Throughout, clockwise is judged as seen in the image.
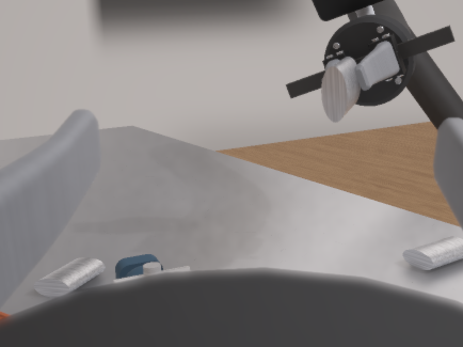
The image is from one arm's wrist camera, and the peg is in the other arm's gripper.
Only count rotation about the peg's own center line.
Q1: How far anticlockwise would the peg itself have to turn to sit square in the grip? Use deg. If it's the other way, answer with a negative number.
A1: 17
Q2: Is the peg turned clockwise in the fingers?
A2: Yes
